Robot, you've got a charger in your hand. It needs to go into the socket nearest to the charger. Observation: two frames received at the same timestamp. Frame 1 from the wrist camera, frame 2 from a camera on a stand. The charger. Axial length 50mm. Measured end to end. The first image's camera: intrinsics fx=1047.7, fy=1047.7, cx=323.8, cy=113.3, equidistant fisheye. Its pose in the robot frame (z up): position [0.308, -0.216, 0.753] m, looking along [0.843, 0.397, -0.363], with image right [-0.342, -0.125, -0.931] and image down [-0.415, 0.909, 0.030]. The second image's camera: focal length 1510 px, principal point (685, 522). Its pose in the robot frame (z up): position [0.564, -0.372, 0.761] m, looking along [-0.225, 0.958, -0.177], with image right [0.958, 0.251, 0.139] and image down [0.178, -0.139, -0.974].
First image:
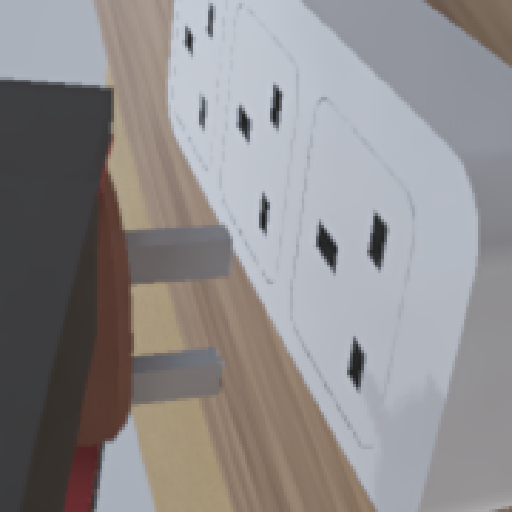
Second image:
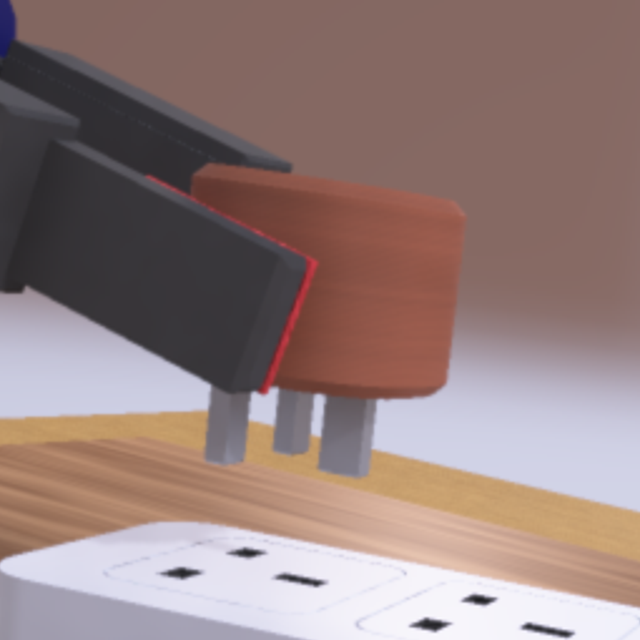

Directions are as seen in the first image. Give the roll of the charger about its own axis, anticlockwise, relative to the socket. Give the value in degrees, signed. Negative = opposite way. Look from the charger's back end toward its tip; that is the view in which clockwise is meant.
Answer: -1.9

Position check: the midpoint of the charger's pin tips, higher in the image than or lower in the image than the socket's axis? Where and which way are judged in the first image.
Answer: higher

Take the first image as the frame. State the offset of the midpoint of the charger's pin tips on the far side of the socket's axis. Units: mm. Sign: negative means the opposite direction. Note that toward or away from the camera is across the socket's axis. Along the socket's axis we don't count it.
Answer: 5.6
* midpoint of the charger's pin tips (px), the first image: (207, 276)
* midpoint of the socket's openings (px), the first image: (343, 271)
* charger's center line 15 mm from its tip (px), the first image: (110, 284)
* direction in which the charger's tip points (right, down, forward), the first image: [0.93, -0.04, 0.36]
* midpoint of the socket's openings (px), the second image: (262, 572)
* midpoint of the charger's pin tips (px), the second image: (305, 466)
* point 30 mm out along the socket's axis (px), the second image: (278, 407)
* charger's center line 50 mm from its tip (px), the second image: (334, 183)
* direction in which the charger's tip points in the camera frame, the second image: [-0.14, 0.98, 0.16]
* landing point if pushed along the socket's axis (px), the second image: (295, 575)
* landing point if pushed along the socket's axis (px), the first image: (329, 266)

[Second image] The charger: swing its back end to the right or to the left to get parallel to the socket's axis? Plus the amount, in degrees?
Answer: left, 0.4°

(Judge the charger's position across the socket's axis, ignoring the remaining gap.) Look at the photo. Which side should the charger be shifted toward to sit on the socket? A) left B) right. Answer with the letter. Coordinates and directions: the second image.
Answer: A

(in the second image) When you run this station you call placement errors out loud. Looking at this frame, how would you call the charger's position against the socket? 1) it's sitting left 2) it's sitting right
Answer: 2
